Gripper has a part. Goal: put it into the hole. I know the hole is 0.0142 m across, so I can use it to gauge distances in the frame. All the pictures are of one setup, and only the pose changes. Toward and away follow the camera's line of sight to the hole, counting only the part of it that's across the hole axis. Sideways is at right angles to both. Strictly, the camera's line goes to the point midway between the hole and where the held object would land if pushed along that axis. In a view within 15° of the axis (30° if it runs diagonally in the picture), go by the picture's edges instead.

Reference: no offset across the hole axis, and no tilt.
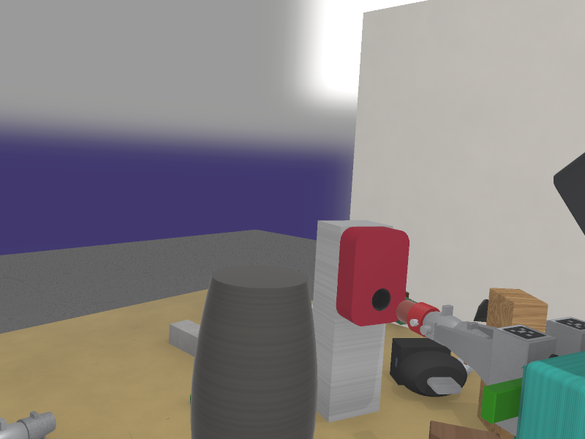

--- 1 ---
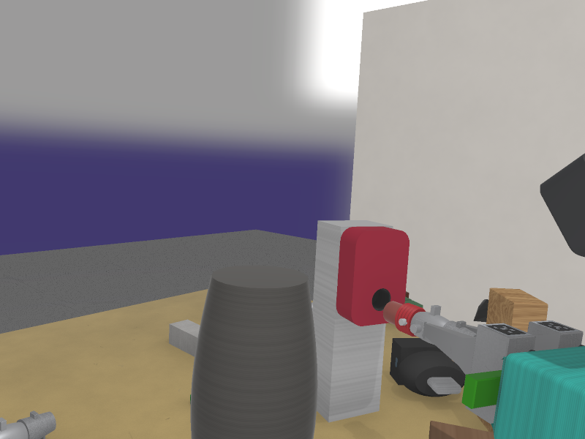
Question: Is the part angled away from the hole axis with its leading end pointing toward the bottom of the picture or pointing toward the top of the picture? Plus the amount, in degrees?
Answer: 3° down

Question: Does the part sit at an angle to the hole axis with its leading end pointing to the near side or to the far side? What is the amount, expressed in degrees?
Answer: 6° to the near side

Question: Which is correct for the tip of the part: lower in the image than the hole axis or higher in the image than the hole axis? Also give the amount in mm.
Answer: 4.2 mm lower

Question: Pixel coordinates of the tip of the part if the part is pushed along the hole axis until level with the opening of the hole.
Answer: (380, 306)

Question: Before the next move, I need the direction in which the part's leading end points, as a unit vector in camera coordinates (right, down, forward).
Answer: [-0.55, -0.12, 0.83]

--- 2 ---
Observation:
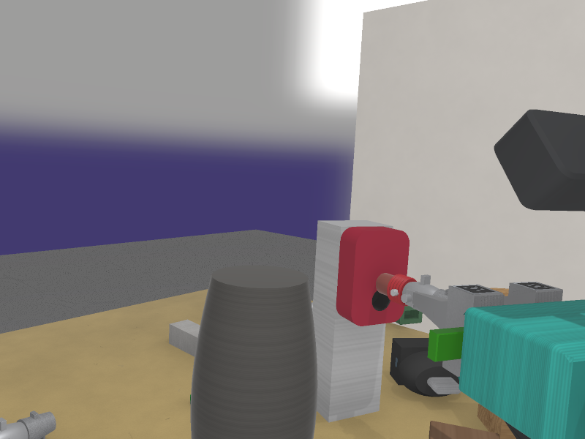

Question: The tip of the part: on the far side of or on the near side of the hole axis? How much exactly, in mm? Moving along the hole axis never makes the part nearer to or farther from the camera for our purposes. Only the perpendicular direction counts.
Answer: 4.8 mm to the near side

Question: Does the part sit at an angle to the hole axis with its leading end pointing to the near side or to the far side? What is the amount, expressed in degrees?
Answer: 7° to the near side

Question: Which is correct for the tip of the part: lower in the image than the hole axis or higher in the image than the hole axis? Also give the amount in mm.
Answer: 10.6 mm higher

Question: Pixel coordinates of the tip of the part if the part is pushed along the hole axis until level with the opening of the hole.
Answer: (382, 282)

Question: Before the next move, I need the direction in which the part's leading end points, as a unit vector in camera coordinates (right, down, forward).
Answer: [-0.55, -0.13, 0.83]

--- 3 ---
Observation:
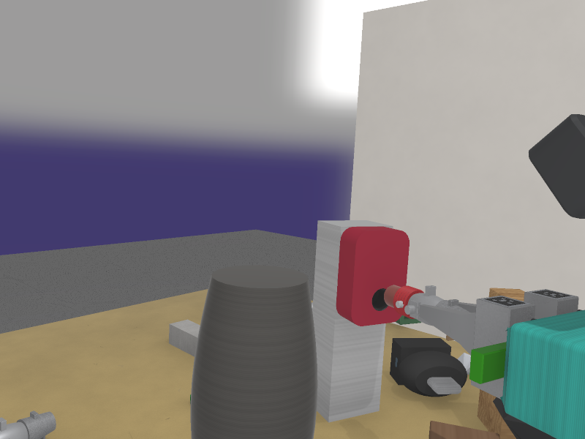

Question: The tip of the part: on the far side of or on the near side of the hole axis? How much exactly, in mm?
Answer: 2.5 mm to the near side

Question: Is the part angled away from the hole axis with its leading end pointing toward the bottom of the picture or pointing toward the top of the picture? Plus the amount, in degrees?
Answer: 2° down

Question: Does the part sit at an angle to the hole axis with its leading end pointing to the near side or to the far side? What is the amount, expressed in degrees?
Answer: 2° to the far side

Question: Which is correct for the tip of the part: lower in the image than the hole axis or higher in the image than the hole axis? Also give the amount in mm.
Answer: 5.4 mm higher

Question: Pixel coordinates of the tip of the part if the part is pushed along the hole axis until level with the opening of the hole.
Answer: (381, 291)

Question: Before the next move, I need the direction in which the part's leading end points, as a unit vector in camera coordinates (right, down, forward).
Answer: [-0.43, -0.07, 0.90]

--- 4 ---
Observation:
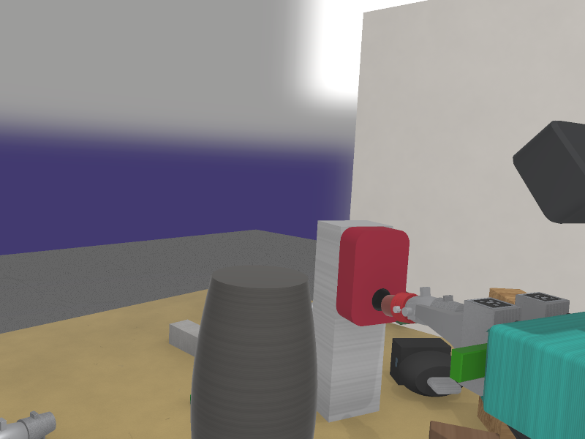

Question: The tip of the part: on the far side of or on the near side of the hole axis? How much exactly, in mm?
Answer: 1.5 mm to the far side

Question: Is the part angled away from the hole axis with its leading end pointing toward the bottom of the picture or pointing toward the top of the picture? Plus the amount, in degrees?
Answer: 11° down

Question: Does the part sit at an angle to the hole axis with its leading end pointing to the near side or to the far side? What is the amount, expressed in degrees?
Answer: 5° to the far side

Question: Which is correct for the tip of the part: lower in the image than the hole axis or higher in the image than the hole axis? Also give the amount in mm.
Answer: 1.2 mm lower

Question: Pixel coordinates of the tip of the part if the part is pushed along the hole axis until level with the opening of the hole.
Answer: (382, 302)

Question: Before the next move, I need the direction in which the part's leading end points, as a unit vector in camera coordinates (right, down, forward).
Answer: [-0.44, 0.09, 0.89]

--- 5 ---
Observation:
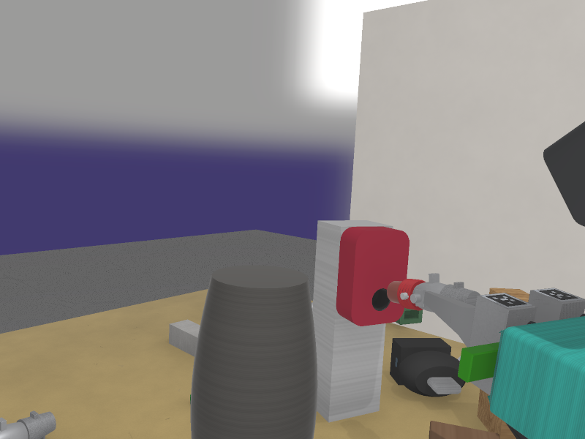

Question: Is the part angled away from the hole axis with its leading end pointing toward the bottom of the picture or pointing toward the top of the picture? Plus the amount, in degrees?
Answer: 10° down

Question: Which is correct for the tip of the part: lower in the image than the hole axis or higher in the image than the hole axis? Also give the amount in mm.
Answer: 8.3 mm higher

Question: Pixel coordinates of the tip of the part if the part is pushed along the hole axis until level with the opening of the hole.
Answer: (382, 286)

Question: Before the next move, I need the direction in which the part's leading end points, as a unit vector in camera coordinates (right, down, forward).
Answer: [-0.47, 0.06, 0.88]

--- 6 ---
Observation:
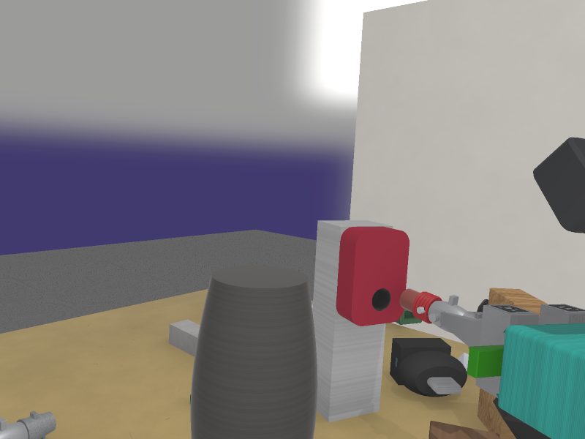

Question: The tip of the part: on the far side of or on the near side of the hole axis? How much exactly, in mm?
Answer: 14.2 mm to the far side

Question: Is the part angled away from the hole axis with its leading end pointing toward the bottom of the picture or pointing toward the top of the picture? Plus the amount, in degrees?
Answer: 0°

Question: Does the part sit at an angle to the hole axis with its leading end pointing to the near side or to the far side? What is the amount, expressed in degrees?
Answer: 11° to the near side

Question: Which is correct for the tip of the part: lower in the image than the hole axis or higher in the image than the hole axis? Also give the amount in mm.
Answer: 7.6 mm higher

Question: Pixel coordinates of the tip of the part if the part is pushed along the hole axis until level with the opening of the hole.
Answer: (400, 295)

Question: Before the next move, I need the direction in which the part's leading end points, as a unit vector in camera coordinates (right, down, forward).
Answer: [-0.58, -0.19, 0.79]

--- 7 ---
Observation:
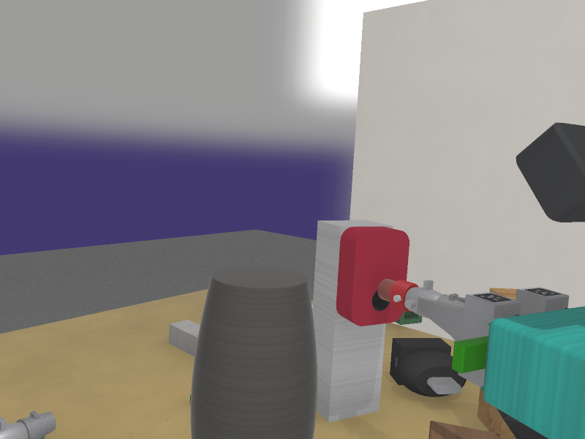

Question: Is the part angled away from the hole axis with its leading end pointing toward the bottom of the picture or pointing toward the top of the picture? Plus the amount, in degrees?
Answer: 4° down

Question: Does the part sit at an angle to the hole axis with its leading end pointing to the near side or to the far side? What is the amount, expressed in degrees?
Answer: 8° to the near side

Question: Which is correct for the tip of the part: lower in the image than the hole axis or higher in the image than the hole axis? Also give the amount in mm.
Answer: 7.4 mm higher

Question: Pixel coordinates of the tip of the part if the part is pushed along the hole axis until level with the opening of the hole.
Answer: (383, 288)

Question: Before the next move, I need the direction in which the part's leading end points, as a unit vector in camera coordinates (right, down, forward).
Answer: [-0.58, -0.11, 0.81]
